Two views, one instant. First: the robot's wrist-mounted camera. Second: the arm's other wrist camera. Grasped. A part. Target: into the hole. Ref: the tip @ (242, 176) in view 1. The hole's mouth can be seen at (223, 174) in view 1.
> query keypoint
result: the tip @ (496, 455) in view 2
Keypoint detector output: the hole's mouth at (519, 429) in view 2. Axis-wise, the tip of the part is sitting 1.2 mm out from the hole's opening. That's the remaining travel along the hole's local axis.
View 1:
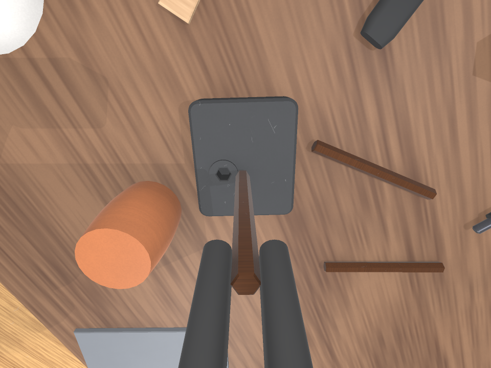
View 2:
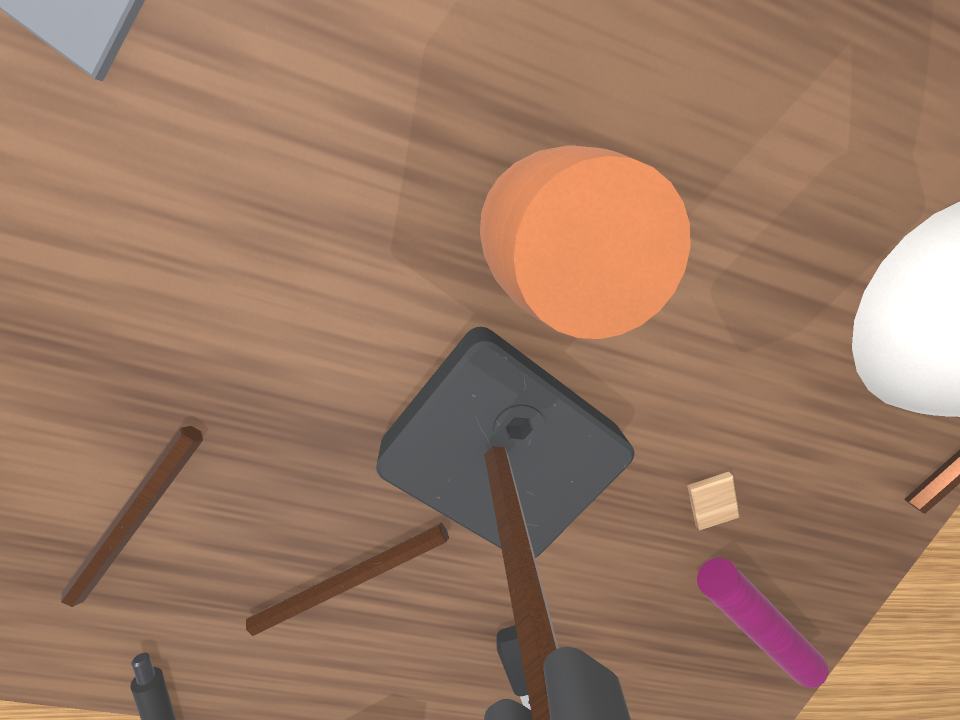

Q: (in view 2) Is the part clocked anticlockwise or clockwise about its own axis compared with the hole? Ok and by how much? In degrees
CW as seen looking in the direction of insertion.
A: 2 deg clockwise
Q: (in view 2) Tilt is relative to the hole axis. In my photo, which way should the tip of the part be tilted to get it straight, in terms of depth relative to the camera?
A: Away from the camera
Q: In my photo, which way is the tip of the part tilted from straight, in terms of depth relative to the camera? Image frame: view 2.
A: Toward the camera
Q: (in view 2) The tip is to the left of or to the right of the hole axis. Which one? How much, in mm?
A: 8 mm left
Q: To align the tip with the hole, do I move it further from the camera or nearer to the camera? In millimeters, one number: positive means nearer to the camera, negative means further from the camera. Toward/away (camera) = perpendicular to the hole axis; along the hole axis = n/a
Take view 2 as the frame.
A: 5
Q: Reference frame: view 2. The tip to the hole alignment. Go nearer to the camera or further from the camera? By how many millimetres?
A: 5 mm nearer
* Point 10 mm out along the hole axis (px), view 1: (221, 181)
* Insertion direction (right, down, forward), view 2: [-0.08, -0.36, 0.93]
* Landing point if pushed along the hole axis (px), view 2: (495, 452)
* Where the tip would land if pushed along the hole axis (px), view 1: (242, 175)
